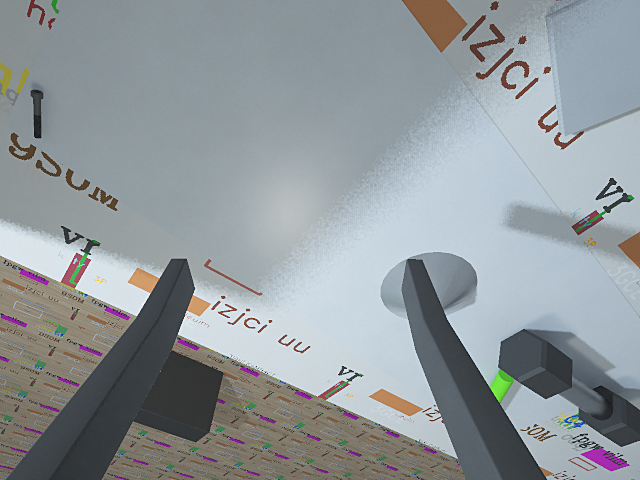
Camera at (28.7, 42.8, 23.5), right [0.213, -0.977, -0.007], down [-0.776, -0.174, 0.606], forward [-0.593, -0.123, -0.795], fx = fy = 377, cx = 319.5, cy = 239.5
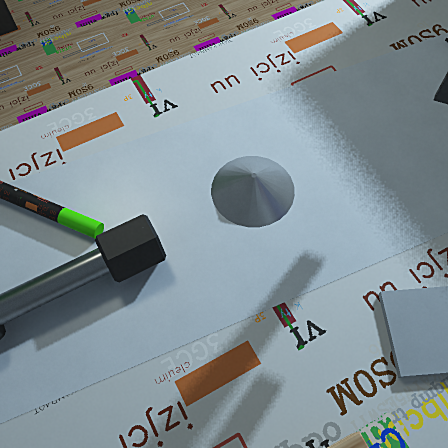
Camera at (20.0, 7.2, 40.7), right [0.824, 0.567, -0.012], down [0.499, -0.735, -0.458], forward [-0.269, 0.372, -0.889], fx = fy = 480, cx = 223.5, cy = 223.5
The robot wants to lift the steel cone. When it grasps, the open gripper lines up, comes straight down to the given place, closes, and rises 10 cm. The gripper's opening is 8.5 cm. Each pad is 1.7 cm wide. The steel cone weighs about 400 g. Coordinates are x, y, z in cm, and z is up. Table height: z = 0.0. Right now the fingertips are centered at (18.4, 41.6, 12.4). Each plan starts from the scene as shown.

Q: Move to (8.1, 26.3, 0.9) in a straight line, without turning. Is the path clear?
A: No.

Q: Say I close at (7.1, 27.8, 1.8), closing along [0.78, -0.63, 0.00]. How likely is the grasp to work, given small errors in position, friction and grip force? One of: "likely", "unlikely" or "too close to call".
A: unlikely
